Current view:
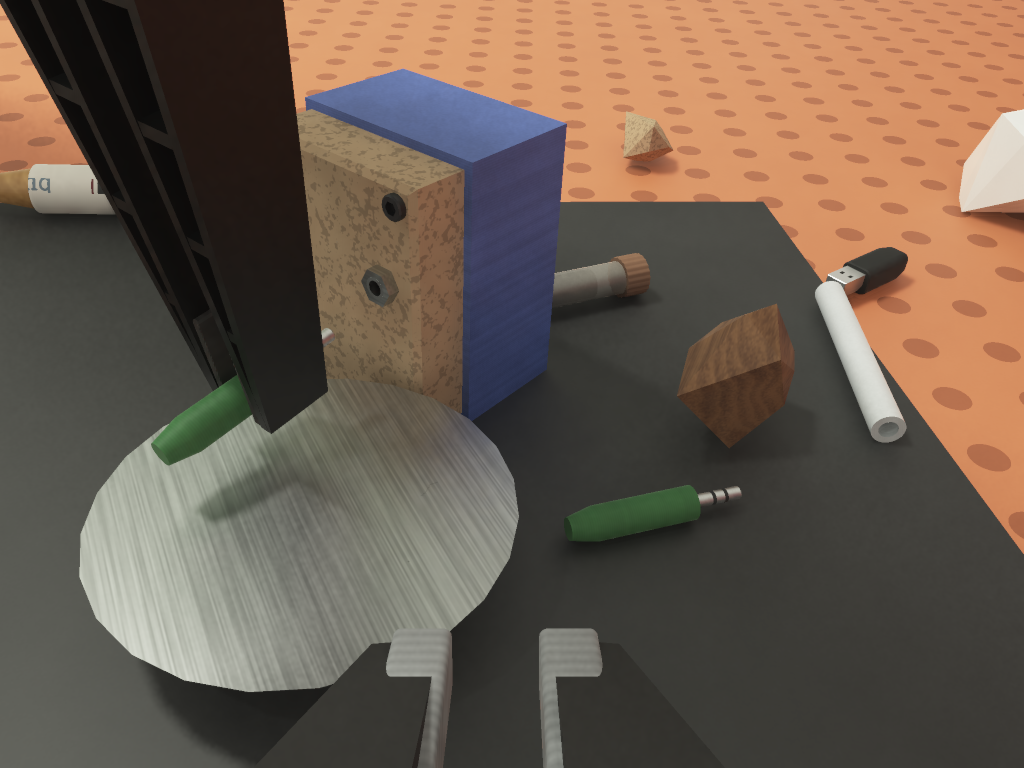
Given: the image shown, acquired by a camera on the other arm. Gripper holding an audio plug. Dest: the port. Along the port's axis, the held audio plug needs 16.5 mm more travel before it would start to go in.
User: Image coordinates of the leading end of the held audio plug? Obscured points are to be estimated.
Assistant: (331, 332)
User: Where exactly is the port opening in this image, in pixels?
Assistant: (374, 288)
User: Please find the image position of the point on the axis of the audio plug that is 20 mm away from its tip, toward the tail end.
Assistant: (266, 379)
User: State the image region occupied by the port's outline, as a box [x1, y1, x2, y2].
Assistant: [369, 280, 380, 296]
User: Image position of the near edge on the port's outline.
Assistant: (379, 286)
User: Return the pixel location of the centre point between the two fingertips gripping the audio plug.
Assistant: (271, 393)
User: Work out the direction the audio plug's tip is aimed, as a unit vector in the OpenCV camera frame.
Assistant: [0.63, -0.56, 0.53]
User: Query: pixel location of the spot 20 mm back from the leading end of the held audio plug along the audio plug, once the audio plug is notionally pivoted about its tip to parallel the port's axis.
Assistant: (262, 368)
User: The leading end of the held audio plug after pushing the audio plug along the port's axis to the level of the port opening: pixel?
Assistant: (382, 306)
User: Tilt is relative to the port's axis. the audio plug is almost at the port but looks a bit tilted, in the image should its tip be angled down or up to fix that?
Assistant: its tip should be angled down.
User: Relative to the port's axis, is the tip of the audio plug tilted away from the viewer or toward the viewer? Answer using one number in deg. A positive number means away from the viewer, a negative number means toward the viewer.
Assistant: -5
